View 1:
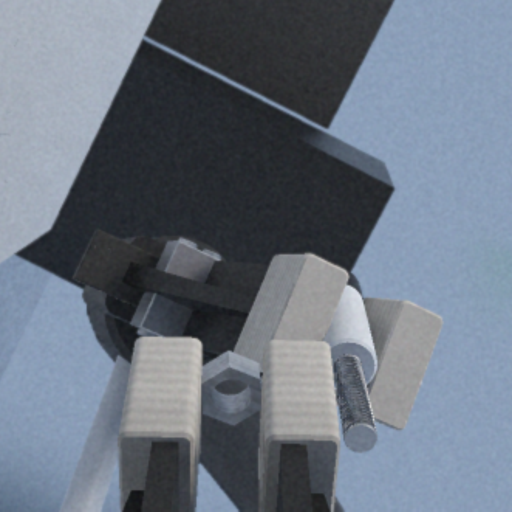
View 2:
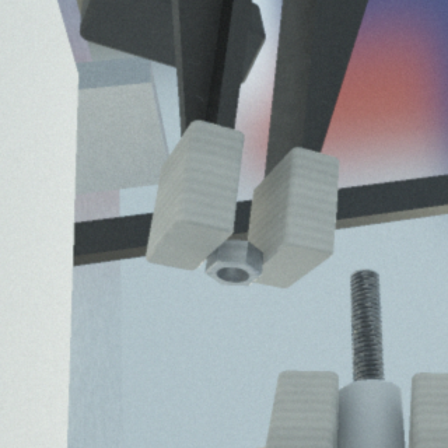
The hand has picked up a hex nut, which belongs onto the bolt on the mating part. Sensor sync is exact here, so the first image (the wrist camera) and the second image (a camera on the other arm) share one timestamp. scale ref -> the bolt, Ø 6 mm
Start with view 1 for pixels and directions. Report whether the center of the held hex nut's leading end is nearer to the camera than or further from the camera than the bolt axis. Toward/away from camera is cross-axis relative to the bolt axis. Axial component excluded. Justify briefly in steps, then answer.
View 1: leading end at (230, 378), bolt at (360, 439)
View 2: leading end at (233, 275), bolt at (364, 275)
Let g be the gap along the axis, d the offset away from view 1's camera, and s the offset to the right in view 1
s ≈ -21.2 mm
In view 1 it looks -12.9 mm out along the axis: 0.58 g + 0.81 d + 0.09 s = -12.9
In view 2 it looks 1.3 mm out along the axis: 0.88 g + 0.39 d - 0.27 s = 1.3
Solving: g = 1.4 mm, d = -14.6 mm
So: Nearer
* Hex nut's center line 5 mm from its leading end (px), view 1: (231, 396)
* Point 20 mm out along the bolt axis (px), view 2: (361, 191)
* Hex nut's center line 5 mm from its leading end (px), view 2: (236, 252)
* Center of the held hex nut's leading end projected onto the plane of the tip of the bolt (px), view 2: (232, 281)
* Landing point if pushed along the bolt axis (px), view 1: (230, 373)
